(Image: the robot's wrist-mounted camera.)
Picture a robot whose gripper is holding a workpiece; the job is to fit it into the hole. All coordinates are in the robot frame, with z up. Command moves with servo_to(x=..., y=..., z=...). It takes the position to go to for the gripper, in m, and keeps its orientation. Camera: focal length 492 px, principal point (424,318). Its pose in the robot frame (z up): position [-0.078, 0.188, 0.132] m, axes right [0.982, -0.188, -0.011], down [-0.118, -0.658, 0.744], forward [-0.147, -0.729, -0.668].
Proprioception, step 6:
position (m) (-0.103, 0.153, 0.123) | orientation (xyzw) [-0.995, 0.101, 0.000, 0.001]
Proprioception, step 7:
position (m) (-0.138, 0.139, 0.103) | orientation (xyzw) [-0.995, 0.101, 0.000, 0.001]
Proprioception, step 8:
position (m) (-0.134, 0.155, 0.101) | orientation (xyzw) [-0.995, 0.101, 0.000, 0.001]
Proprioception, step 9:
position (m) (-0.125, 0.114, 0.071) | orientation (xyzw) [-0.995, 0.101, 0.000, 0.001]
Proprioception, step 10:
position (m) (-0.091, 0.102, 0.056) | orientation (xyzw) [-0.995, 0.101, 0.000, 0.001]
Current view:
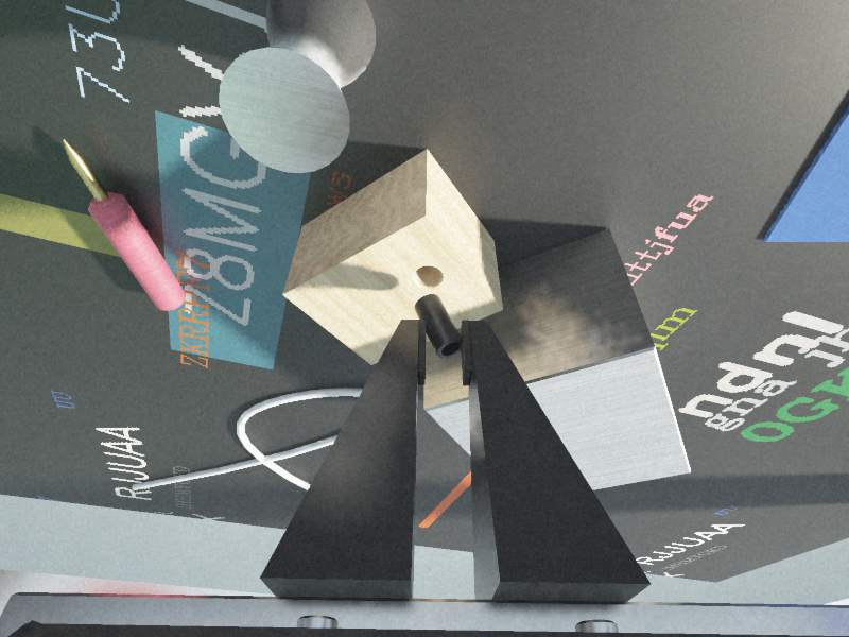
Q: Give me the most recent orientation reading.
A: [-0.995, 0.101, 0.000, 0.001]
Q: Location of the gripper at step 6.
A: (-0.103, 0.153, 0.123)
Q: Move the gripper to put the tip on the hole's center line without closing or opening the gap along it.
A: servo_to(x=-0.090, y=0.104, z=0.056)
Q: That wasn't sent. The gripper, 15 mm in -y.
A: servo_to(x=-0.091, y=0.087, z=0.056)
